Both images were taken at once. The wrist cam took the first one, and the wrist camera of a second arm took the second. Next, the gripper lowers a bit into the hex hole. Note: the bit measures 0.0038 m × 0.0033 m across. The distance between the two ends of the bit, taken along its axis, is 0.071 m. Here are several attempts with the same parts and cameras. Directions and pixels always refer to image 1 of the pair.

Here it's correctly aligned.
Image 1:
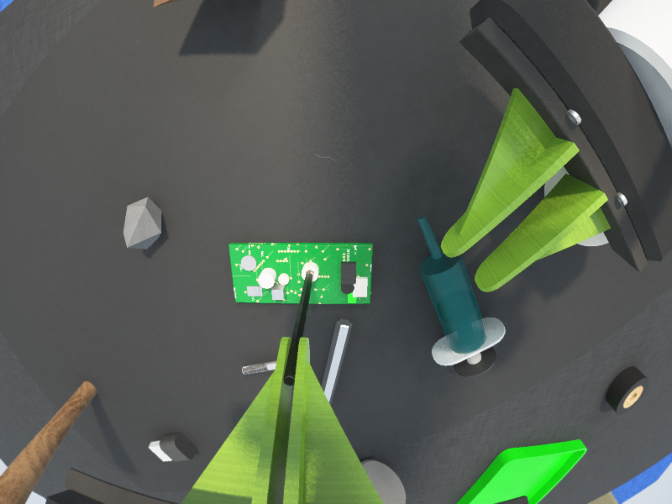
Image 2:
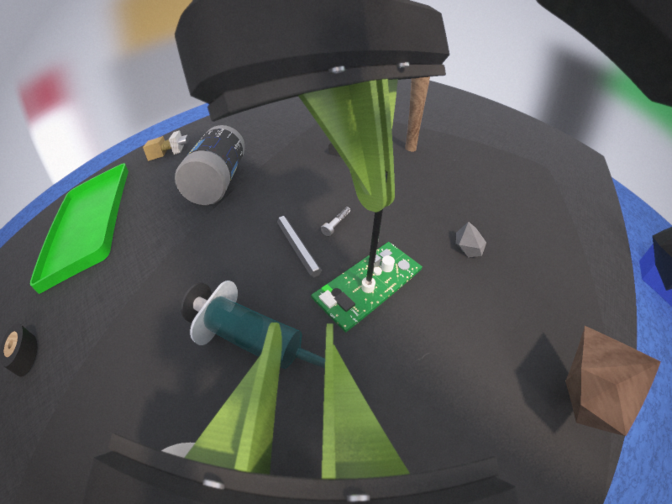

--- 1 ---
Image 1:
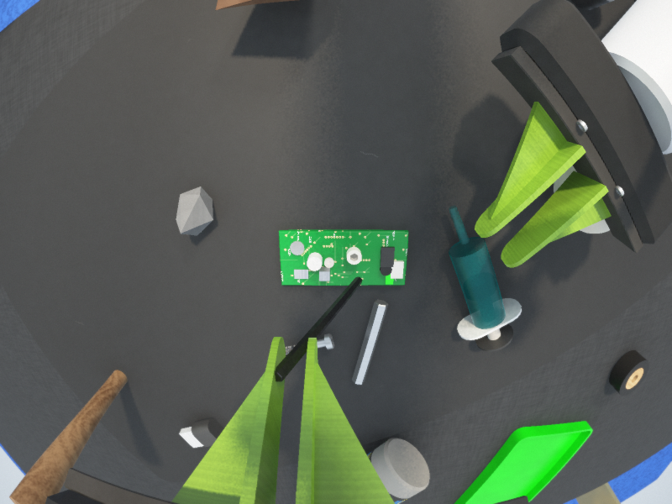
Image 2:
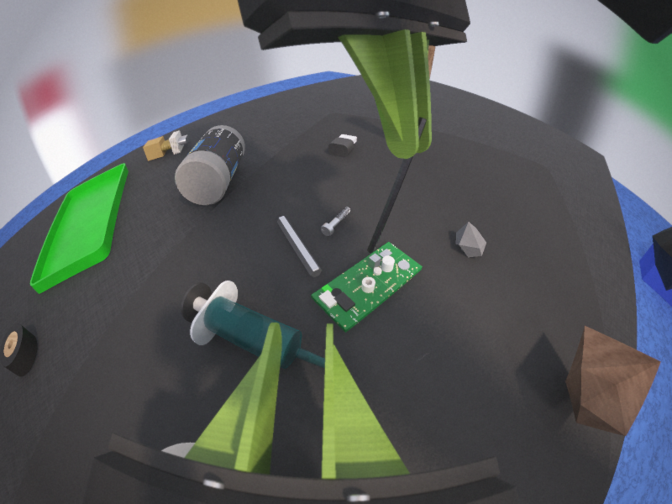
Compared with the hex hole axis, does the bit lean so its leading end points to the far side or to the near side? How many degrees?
Far side, 4.2°
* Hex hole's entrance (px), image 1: (354, 257)
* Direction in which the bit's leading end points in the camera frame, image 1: [0.36, -0.29, 0.89]

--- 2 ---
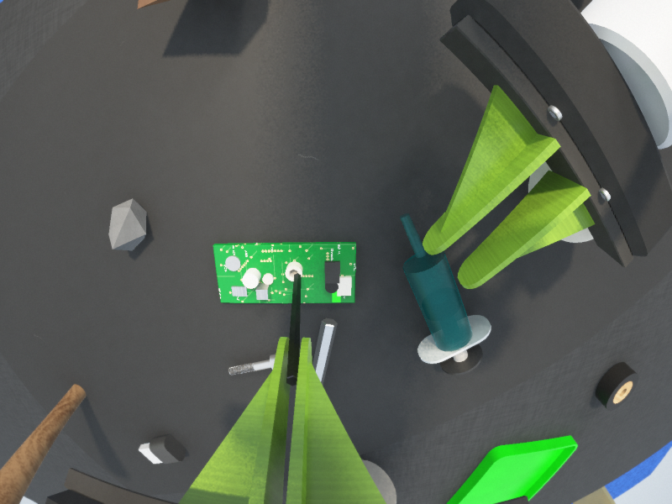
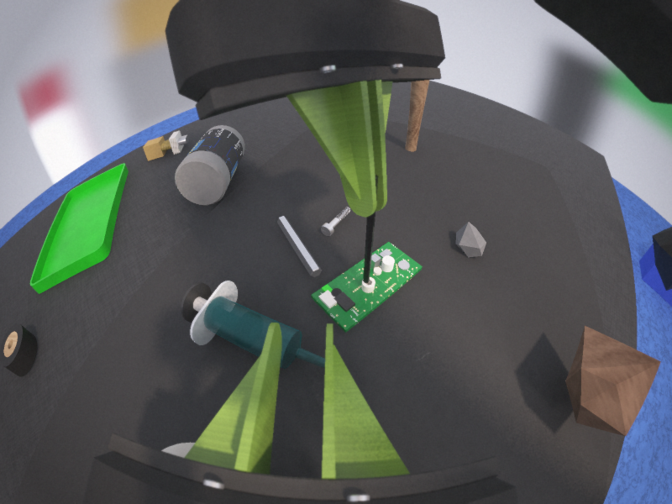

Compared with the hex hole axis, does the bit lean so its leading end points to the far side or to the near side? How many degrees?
Far side, 0.8°
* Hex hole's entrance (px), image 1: (293, 273)
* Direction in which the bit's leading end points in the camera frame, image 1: [-0.09, -0.31, 0.95]

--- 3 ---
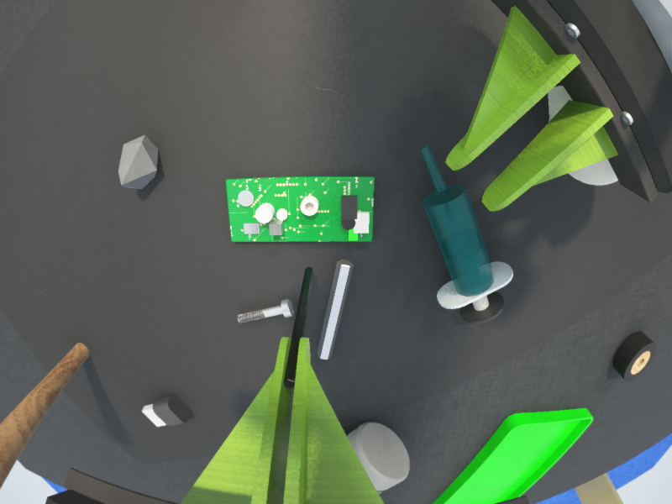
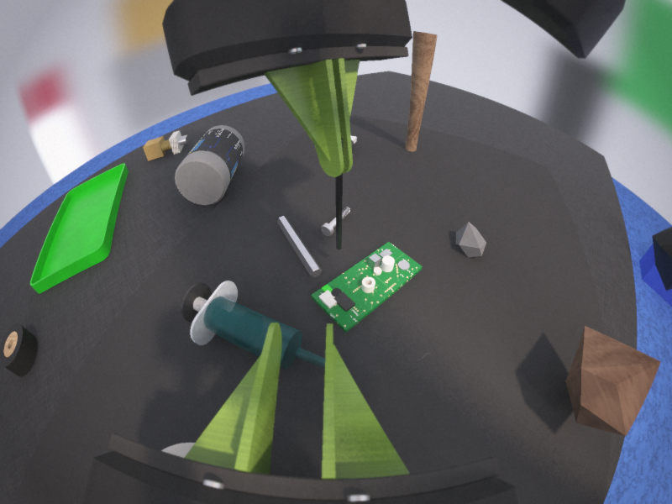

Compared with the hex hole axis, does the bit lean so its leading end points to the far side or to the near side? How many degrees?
0.0°
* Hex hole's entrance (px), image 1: (309, 207)
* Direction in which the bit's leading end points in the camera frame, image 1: [0.00, -0.37, 0.93]

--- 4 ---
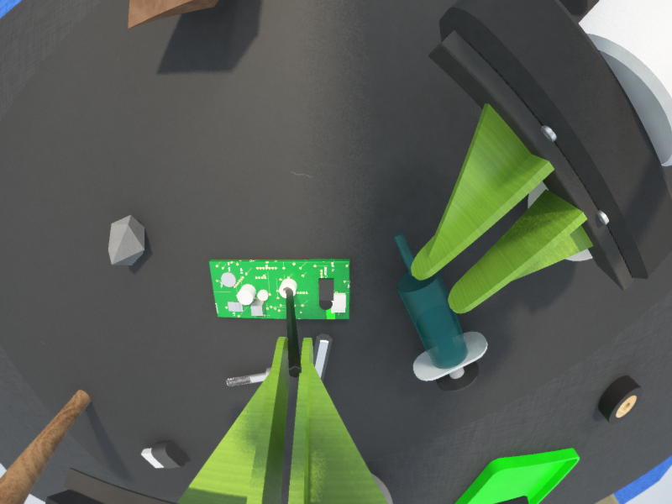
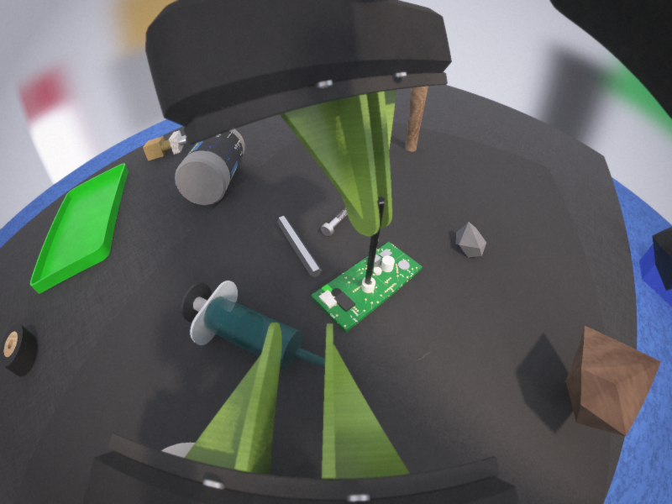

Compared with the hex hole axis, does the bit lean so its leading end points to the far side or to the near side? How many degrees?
Far side, 10.5°
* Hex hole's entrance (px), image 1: (287, 290)
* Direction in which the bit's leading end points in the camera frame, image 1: [-0.16, -0.17, 0.97]

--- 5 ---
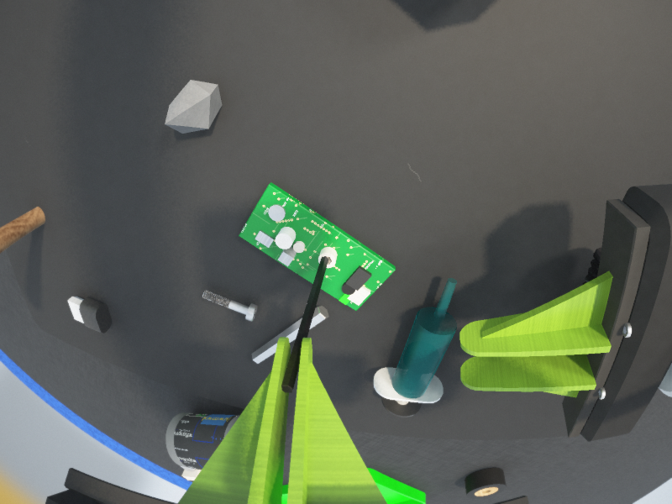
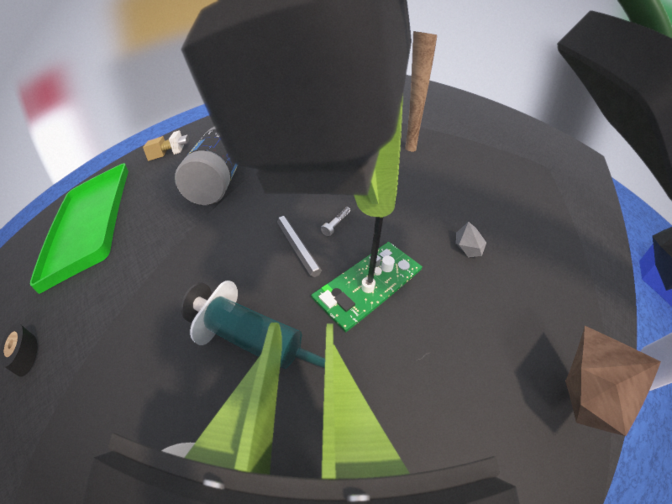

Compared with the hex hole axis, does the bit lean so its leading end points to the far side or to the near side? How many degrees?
0.0°
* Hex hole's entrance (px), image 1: (326, 260)
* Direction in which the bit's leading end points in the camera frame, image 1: [0.12, -0.47, 0.88]
